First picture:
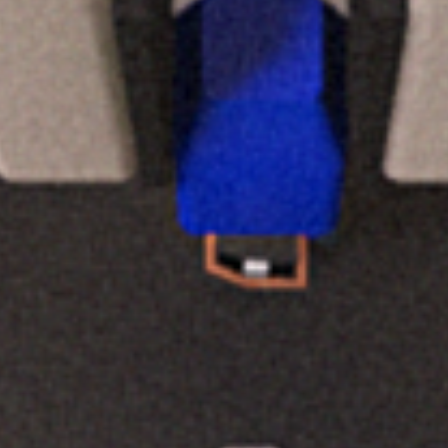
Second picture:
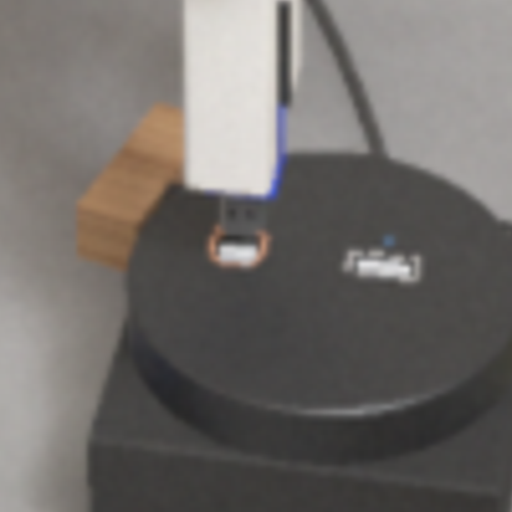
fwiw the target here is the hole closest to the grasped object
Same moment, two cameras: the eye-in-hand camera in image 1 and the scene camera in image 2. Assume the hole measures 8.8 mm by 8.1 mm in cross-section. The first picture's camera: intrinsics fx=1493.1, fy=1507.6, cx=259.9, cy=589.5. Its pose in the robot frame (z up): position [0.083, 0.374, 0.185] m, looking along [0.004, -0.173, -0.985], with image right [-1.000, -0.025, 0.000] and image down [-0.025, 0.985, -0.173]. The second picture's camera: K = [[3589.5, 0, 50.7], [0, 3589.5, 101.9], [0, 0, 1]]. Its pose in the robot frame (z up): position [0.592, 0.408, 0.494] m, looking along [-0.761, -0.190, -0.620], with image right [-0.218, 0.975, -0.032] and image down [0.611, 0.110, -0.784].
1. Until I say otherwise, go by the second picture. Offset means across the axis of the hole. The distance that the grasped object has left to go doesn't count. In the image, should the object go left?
Yes
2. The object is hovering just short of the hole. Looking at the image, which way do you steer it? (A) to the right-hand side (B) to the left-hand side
B
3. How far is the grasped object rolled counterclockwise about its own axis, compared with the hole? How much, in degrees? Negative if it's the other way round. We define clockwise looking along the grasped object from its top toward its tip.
1
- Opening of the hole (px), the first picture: [256, 235]
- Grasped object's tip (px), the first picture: [257, 222]
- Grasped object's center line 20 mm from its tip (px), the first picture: [259, 112]
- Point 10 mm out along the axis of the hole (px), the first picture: [256, 189]
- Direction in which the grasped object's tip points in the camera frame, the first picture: [-0.01, 0.18, 0.98]
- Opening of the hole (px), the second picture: [237, 247]
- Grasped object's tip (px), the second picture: [243, 225]
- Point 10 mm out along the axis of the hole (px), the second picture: [237, 207]
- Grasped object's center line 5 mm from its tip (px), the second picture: [243, 204]
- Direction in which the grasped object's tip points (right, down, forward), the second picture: [0.04, 0.79, 0.61]
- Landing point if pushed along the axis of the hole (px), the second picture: [243, 248]
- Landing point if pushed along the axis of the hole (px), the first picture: [257, 246]
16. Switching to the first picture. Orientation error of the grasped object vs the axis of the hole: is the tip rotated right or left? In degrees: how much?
1° left
